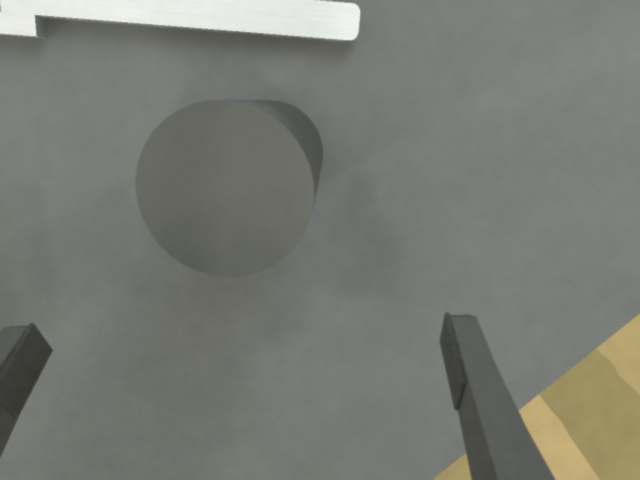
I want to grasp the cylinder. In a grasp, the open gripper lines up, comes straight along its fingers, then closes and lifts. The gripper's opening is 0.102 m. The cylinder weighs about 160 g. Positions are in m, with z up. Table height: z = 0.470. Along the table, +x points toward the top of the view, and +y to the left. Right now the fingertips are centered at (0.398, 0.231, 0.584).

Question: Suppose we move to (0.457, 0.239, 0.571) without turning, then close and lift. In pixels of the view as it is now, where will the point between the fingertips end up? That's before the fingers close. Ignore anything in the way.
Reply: (208, 91)

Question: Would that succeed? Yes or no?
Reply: No

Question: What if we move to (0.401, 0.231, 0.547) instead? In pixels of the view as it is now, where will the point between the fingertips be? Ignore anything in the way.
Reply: (260, 271)

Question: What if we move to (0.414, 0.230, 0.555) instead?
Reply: (259, 239)
